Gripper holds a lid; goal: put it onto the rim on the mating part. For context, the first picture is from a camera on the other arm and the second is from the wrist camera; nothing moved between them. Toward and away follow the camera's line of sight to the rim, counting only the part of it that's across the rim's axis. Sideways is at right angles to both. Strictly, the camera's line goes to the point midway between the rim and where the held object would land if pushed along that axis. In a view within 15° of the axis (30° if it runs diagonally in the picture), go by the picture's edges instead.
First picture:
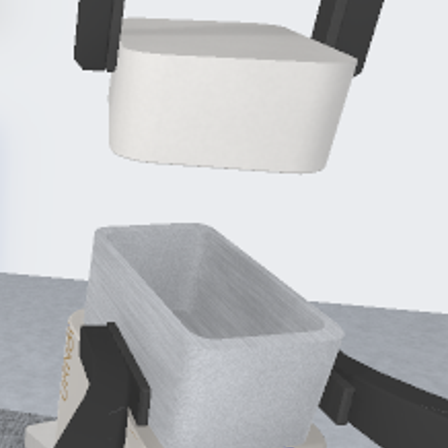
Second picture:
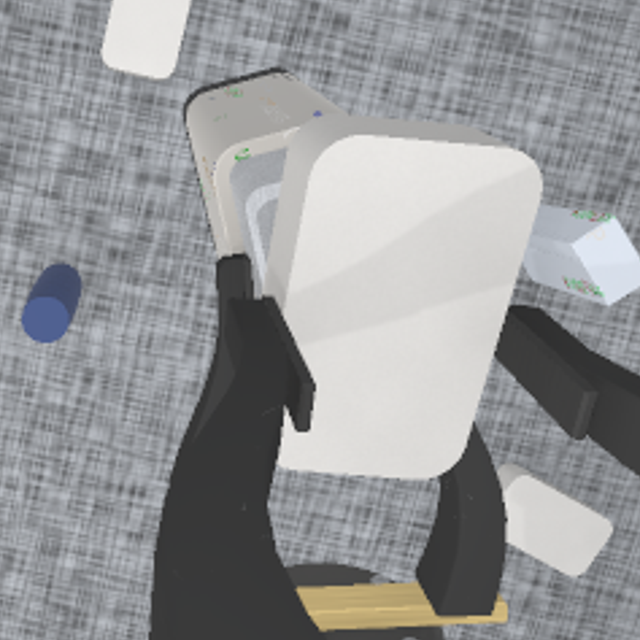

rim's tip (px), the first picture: (201, 274)
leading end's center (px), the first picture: (197, 125)
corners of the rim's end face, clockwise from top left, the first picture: (89, 227), (205, 221), (356, 338), (197, 352)
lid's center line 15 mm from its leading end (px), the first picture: (212, 48)
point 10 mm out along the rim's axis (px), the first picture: (211, 230)
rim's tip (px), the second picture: (334, 289)
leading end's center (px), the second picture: (362, 282)
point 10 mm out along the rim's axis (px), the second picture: (347, 308)
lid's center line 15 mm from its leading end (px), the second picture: (387, 316)
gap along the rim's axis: 27.8 mm
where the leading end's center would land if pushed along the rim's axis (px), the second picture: (325, 233)
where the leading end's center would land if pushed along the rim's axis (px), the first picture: (173, 247)

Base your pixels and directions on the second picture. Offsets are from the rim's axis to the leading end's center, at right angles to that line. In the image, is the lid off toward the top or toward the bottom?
Top

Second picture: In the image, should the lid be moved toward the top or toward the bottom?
Bottom

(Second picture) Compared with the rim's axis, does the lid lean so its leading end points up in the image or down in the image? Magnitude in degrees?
0 deg

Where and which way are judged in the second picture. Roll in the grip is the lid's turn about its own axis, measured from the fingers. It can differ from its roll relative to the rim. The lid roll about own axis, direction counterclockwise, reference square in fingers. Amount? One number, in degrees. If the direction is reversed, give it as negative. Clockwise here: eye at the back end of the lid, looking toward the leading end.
-4

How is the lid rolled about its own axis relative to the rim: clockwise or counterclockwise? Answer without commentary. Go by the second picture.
clockwise

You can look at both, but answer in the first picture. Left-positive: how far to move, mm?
-7.0 mm

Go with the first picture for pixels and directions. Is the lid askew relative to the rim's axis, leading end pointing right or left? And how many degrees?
0 deg
